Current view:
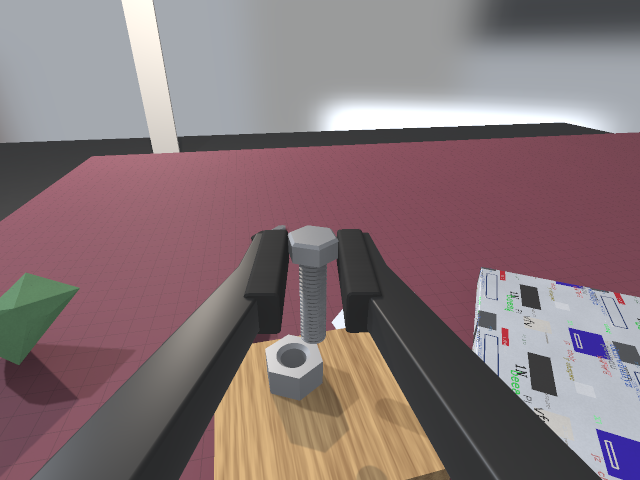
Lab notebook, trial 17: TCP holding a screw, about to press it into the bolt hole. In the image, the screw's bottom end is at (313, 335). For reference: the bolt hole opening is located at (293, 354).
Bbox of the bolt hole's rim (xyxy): [280, 345, 306, 364]
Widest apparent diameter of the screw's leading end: 25 px
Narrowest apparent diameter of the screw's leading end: 17 px
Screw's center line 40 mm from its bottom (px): (312, 244)
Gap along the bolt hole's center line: 11.1 mm
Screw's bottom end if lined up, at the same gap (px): (292, 333)
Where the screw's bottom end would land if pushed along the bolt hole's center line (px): (313, 357)

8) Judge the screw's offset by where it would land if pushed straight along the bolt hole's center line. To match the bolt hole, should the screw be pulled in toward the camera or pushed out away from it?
Pushed out

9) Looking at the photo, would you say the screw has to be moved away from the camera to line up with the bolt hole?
Yes

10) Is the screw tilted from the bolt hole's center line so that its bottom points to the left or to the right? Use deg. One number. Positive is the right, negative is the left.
0

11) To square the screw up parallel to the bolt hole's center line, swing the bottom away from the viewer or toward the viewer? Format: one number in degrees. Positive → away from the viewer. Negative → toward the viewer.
0

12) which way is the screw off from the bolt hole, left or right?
right

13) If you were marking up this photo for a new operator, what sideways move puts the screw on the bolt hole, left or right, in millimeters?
Left, 8.0 mm
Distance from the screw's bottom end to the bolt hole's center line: 8.2 mm
